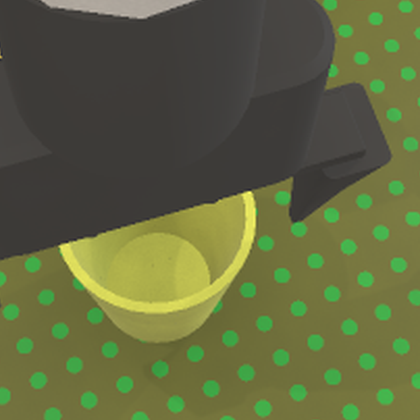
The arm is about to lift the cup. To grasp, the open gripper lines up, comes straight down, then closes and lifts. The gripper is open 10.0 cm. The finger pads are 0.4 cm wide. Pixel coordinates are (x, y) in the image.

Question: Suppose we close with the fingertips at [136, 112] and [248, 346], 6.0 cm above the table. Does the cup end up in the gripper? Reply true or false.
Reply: true
